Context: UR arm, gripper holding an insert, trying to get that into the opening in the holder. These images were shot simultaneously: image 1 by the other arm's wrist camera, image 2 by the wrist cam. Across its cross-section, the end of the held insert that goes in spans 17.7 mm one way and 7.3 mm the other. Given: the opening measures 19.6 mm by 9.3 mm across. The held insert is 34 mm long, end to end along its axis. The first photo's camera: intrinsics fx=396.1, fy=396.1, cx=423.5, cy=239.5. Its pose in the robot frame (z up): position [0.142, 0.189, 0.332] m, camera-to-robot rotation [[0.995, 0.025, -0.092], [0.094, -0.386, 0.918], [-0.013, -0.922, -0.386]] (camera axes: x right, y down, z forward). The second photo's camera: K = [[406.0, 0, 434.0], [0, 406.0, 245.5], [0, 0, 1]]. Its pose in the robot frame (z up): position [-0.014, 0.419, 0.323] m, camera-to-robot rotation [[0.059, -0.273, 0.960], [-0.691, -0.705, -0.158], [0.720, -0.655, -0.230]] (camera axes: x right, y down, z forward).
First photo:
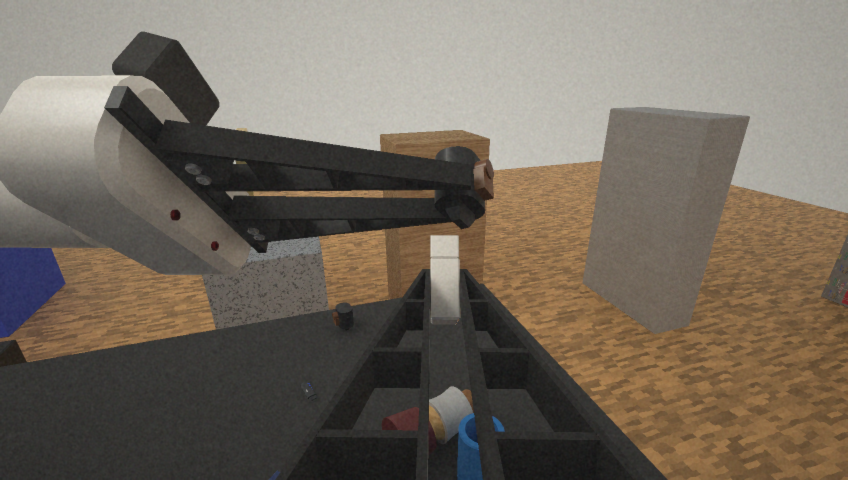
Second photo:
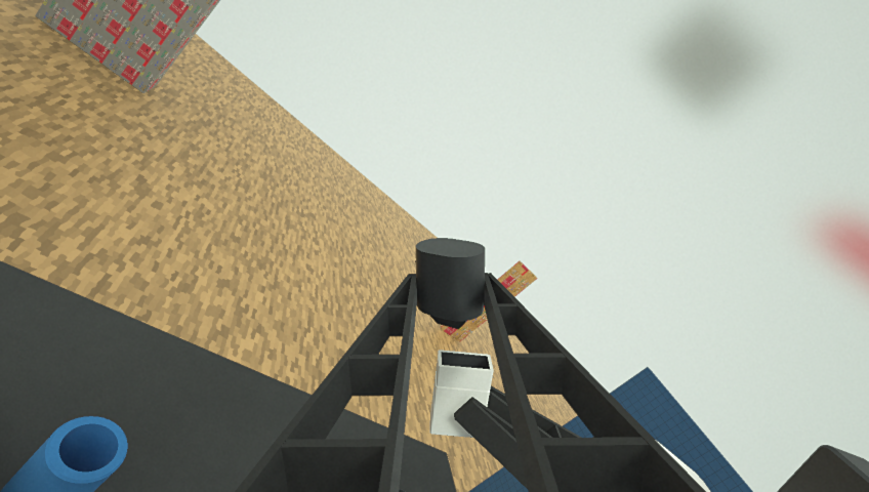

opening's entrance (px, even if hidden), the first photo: [443, 243]
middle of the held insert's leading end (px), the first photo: [460, 224]
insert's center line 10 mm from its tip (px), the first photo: [460, 205]
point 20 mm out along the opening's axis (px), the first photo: [443, 201]
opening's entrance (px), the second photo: [465, 360]
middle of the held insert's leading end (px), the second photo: [450, 324]
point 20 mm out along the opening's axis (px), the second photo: [471, 317]
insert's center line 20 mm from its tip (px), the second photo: [450, 280]
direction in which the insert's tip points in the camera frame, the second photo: [0.01, 0.95, 0.32]
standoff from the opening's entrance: 11.4 mm
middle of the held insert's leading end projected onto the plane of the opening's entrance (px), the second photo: [446, 347]
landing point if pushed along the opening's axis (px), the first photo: [461, 247]

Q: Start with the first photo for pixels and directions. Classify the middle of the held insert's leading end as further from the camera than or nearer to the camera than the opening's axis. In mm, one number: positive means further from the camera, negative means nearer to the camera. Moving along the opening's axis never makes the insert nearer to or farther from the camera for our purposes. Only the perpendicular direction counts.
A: 7.8

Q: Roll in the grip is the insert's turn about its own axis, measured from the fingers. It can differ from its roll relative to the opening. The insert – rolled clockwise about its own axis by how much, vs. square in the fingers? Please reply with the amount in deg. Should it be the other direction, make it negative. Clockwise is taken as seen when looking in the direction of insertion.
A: 29

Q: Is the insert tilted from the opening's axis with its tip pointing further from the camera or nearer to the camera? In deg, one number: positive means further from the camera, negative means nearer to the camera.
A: -7

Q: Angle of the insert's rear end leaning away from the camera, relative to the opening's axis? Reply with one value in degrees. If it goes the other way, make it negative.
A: 7

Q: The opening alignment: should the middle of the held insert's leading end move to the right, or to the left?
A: left

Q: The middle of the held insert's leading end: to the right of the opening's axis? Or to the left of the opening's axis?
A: right

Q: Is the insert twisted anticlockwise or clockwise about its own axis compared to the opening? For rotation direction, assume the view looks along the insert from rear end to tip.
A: clockwise

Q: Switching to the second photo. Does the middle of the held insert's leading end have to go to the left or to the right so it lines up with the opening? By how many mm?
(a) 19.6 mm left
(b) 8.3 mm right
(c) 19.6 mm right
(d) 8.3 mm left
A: b

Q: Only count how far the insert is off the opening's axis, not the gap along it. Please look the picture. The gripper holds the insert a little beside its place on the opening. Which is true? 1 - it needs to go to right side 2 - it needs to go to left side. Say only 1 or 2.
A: 1

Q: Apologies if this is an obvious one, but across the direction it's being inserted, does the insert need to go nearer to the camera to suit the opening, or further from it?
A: nearer

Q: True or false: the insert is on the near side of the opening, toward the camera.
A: False
